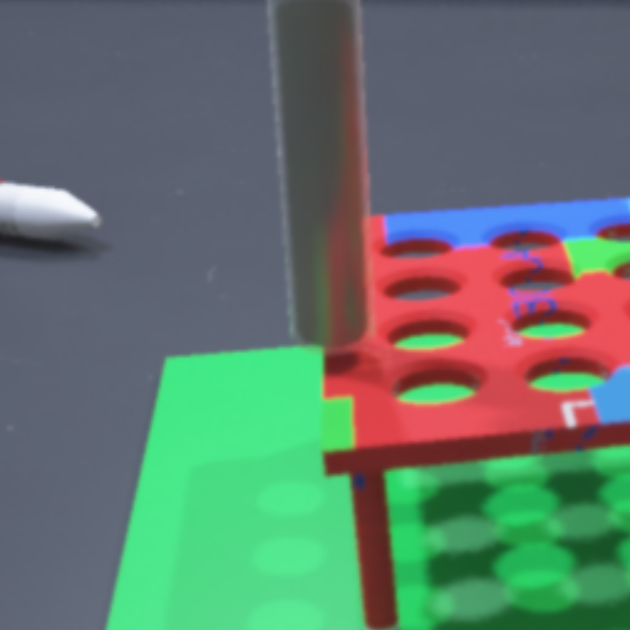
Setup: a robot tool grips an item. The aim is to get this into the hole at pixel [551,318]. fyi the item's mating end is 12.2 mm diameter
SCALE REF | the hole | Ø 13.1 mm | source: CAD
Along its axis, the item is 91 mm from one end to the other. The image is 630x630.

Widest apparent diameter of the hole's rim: 83 px
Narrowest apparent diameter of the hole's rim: 32 px
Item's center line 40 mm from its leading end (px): (318, 82)
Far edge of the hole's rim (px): (547, 302)
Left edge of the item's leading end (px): (295, 339)
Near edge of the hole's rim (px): (554, 334)
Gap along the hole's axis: 3.0 mm
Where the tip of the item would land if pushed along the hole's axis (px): (335, 356)

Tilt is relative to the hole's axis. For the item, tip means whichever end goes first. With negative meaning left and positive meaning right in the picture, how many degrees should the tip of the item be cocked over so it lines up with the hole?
3°

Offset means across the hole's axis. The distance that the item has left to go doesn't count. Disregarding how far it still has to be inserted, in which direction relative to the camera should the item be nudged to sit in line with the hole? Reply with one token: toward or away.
away

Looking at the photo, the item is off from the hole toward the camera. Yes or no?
Yes
